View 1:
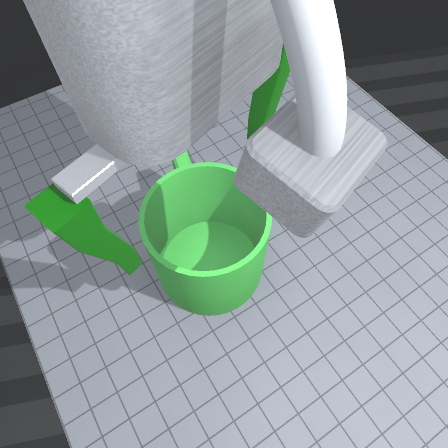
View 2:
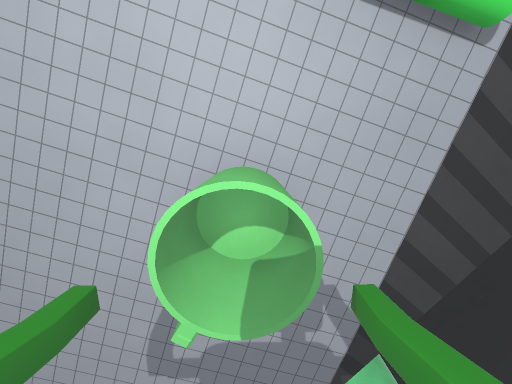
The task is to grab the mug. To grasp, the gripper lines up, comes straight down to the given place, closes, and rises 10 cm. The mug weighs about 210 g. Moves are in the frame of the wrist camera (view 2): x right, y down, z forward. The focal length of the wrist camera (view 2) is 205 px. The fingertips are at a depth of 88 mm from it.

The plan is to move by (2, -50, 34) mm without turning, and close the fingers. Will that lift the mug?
No.
